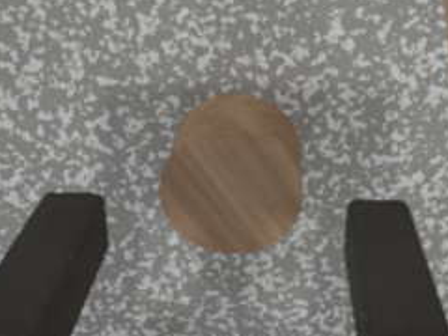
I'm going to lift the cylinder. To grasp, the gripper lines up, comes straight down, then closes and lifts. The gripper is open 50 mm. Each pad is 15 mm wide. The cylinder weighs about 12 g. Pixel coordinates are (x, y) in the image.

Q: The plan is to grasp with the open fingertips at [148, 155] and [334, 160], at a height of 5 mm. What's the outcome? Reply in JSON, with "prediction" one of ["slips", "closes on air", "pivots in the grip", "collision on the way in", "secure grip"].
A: {"prediction": "secure grip"}
